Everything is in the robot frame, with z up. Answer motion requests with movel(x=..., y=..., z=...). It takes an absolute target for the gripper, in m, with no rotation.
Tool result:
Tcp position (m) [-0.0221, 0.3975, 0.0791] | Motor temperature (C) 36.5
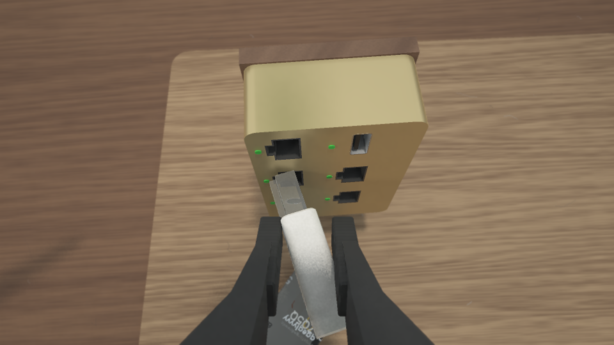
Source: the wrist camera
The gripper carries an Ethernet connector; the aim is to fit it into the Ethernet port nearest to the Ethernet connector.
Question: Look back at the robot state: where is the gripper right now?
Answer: [-0.0221, 0.3975, 0.0791]
